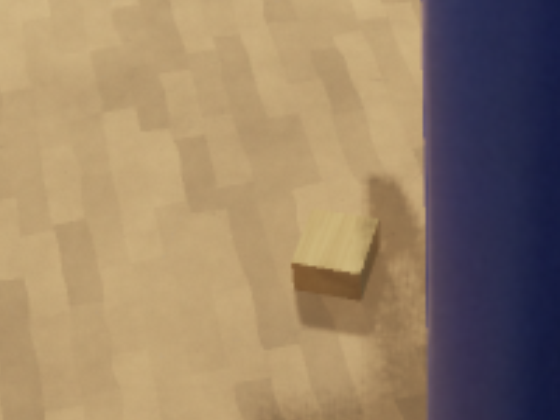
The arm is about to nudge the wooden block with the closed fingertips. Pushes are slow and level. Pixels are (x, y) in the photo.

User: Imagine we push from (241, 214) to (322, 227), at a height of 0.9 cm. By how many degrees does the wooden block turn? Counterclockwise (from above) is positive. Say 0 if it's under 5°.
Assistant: -23
